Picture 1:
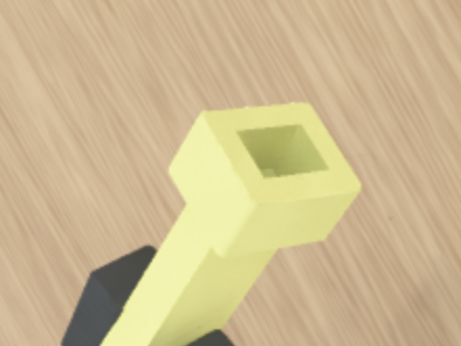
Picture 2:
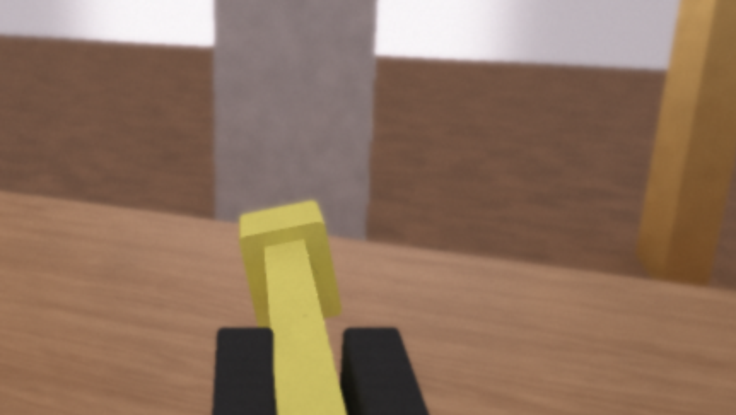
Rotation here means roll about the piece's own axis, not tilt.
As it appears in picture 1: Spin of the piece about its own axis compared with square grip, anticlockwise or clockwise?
clockwise
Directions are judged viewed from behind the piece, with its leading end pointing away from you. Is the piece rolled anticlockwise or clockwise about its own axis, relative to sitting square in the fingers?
anticlockwise
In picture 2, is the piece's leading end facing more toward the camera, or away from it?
away
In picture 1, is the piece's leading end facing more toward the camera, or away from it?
toward
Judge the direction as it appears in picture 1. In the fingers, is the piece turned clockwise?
yes
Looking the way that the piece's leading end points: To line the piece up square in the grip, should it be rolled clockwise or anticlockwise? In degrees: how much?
clockwise, 12°
